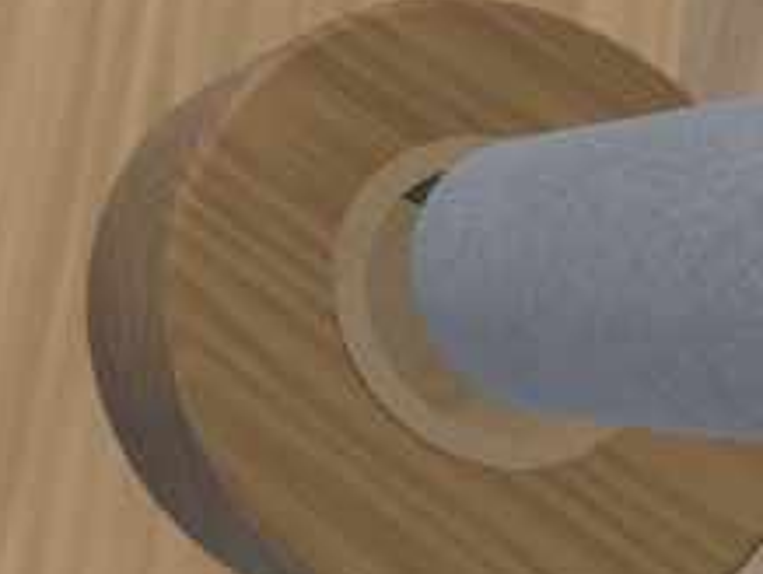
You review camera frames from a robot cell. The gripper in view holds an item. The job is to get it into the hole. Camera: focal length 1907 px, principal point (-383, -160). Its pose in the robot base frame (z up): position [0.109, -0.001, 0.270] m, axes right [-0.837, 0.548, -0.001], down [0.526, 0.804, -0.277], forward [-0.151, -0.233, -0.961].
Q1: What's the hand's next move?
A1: Swing the item's tail end 2° toward the top of the picture, pivoting on its tip. Move the item 1.8 mm toward the bottom of the picture. Then guide it straight in.
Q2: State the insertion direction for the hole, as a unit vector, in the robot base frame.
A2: [0.00, 0.00, -1.00]
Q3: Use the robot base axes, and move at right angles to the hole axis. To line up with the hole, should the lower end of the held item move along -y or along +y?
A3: +y
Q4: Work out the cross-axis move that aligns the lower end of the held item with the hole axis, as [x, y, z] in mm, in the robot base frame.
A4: [1.1, 1.4, 0.0]
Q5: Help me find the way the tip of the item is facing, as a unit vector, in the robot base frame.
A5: [-0.03, -0.04, -1.00]
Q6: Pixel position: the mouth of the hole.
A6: (497, 297)
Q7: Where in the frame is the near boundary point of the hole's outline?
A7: (368, 312)
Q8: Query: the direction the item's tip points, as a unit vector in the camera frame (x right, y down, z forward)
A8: [0.00, 0.24, 0.97]
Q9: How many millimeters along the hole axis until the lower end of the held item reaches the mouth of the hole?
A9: 12.5 mm
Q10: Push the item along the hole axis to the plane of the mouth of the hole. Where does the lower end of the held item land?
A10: (496, 281)
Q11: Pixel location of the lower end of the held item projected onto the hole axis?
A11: (547, 292)
